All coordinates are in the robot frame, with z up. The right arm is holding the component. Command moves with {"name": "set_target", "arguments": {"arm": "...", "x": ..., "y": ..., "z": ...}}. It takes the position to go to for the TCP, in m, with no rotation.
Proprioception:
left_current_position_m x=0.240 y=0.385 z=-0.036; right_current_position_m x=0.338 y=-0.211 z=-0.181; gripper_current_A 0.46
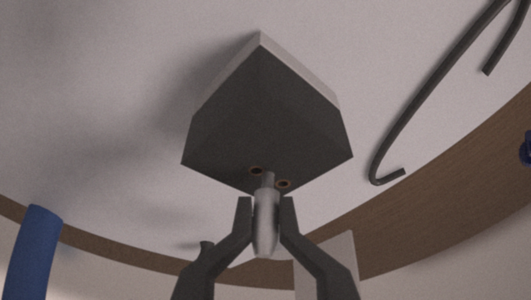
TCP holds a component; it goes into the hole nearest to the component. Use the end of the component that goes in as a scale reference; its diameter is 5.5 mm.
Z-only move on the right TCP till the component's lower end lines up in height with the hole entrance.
{"name": "set_target", "arguments": {"arm": "right", "x": 0.338, "y": -0.211, "z": -0.184}}
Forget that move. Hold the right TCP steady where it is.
{"name": "set_target", "arguments": {"arm": "right", "x": 0.338, "y": -0.211, "z": -0.181}}
